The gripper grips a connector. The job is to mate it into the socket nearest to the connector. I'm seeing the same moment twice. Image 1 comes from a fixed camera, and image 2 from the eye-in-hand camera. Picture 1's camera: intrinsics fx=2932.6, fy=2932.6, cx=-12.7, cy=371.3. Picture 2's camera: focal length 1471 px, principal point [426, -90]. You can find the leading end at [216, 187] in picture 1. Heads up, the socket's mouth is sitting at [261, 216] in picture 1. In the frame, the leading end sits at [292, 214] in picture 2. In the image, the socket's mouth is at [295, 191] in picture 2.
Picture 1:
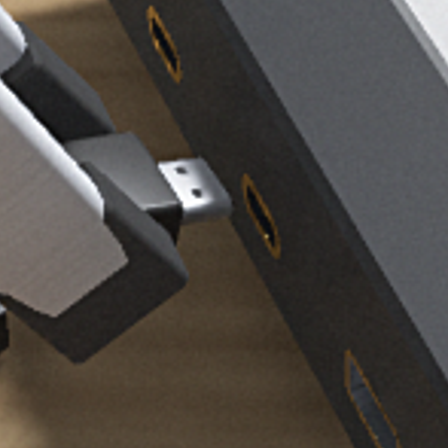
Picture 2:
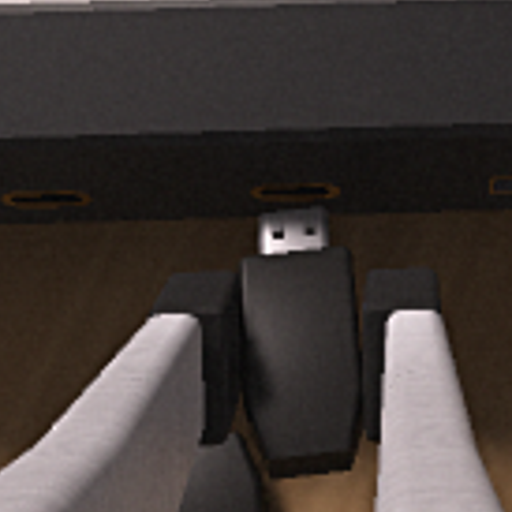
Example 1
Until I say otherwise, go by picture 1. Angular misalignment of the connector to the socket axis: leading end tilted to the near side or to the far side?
far side
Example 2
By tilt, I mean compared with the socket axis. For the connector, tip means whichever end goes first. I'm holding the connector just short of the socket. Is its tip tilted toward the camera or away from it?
Away from the camera.
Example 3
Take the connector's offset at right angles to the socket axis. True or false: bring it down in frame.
True
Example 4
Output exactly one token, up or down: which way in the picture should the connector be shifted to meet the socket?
down
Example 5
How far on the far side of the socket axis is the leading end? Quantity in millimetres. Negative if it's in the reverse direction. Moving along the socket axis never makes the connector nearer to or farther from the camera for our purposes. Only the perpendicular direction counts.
-4.2
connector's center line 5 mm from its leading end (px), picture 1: [171, 194]
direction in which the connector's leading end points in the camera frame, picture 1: [0.92, -0.16, 0.36]
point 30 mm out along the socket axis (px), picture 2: [288, 449]
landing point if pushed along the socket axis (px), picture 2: [293, 174]
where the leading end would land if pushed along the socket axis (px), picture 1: [262, 175]
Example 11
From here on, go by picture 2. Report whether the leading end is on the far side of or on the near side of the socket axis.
near side
